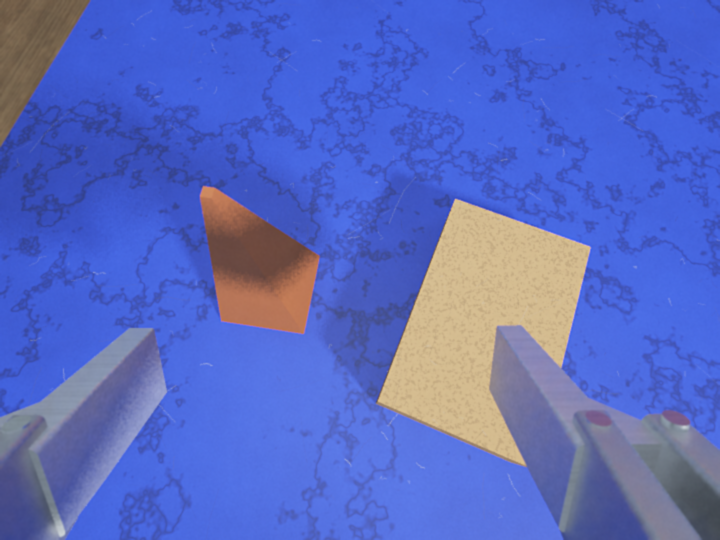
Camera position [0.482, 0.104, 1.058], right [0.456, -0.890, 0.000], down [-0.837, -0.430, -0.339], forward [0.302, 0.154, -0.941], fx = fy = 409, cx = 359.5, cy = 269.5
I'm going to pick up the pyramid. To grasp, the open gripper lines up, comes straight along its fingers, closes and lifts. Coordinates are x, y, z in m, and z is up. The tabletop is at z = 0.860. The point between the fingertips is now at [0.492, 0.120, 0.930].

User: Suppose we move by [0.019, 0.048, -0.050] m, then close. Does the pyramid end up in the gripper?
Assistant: Yes.

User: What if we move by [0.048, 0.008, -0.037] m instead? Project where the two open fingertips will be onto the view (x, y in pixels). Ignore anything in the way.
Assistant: [252, 262] and [489, 260]

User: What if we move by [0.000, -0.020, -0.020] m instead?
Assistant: [233, 395] and [528, 393]

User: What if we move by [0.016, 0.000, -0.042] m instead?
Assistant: [230, 339] and [475, 337]

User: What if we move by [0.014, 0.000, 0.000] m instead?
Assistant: [187, 322] and [508, 319]
